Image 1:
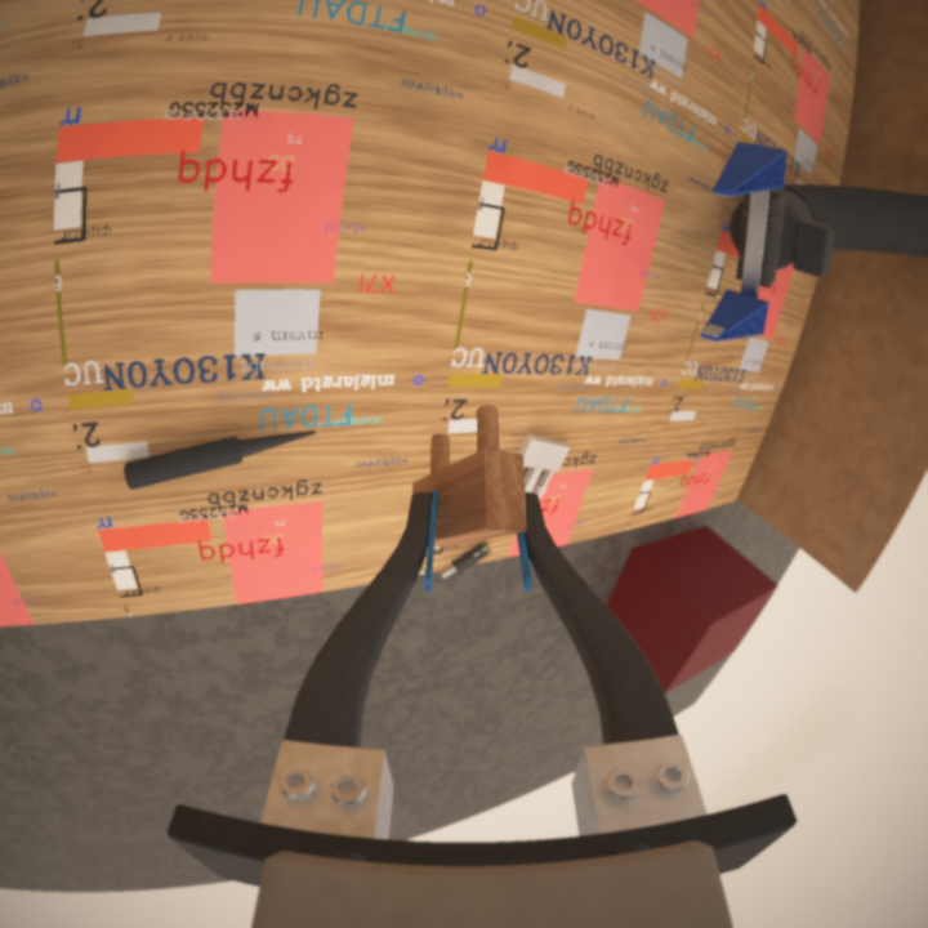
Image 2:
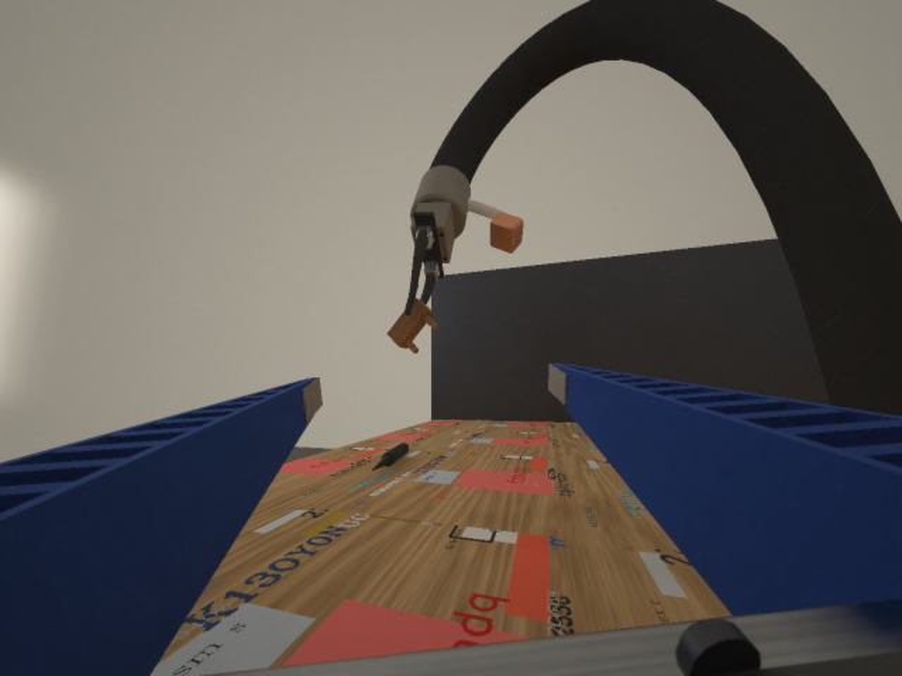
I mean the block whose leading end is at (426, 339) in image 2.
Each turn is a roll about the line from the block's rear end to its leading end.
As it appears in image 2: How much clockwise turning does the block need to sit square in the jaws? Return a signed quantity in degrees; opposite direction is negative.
30
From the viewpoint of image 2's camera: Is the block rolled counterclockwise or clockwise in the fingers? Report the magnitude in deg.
counterclockwise, 30°
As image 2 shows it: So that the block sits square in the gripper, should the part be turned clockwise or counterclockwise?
clockwise
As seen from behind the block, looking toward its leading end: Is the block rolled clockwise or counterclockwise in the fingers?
clockwise
